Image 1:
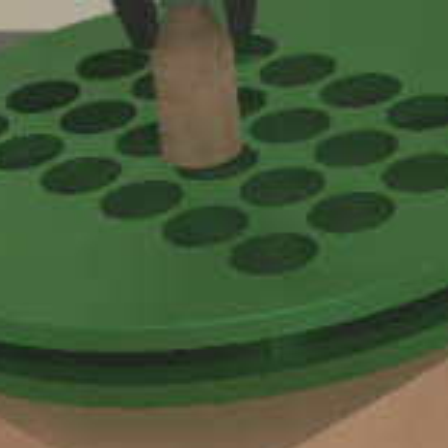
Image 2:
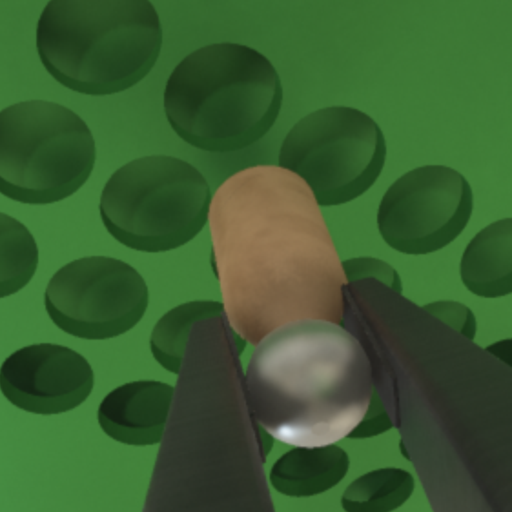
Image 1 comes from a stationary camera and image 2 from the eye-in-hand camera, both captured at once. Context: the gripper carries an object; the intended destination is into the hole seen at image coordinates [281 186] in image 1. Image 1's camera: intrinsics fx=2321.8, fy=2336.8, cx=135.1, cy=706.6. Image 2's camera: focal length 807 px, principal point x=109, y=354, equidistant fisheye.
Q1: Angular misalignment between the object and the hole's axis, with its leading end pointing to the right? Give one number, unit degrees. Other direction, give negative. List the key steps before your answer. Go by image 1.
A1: Leading end at x=201, y=151
30 mm back along its center line: x=190, y=32
If it were straight, that would be at x=184, y=32
The difference has a component of 6.1 px to the right
At about 4.26 px/mm, that's 6.1 / 4.26 = 1.4 mm
Its tail end leans asin(1.4 / 30) = 3° that way, so its leading end points to the left
Final answer: -3

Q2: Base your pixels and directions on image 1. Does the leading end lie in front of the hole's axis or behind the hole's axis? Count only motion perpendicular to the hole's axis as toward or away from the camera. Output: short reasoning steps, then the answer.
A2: Image 1: leading end at x=201, y=151, hole at x=281, y=186
Image 2: leading end at x=262, y=212, hole at x=155, y=205
Let g be the gap along the axis, d the offset away from image 1's camera, and s the offset to the right in image 1
s ≈ -18.2 mm
In image 1 it looks 10.9 mm out along the axis: 0.91 g + 0.42 d + 0.01 s = 10.9
In image 2 it looks 4.4 mm out along the axis: 0.5 g + 0.84 d + 0.21 s = 4.4
Solving: g = 10.6 mm, d = 3.5 mm
Final answer: behind
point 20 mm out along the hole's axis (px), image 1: x=272, y=108
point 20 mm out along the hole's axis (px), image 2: x=166, y=264
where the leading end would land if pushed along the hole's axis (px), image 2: x=251, y=184
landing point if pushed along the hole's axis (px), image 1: x=207, y=191

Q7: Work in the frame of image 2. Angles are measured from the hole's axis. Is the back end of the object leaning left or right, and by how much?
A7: Left, 3°
